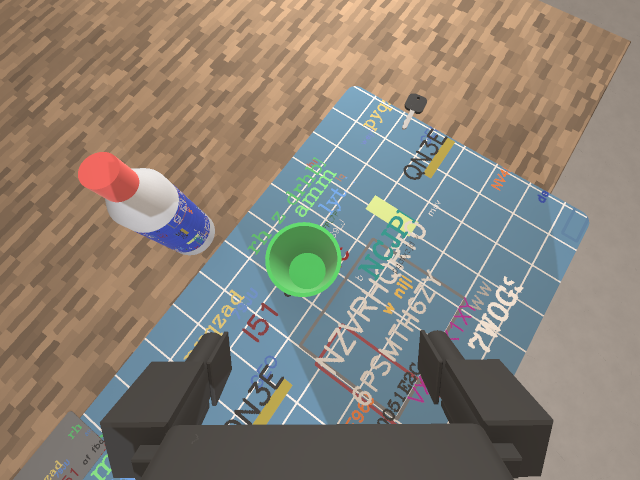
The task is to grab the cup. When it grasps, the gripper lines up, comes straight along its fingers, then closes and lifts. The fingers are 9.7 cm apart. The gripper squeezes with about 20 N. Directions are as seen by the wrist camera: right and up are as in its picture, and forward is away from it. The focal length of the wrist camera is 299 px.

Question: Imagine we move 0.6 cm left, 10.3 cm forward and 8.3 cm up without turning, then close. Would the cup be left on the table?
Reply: Yes.

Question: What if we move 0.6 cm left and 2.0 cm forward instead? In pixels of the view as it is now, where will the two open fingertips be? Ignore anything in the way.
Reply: [231, 337] and [397, 336]

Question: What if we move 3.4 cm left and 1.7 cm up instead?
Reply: [165, 317] and [353, 316]

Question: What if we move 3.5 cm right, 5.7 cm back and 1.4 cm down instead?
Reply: [284, 456] and [583, 455]

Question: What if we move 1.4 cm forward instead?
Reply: [237, 341] and [410, 340]

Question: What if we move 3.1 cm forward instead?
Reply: [245, 332] and [402, 330]

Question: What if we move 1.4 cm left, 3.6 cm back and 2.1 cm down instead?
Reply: [168, 437] and [413, 436]

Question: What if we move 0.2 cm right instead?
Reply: [234, 349] and [422, 348]

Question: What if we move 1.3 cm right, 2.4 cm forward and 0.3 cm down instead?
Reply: [263, 341] and [426, 339]
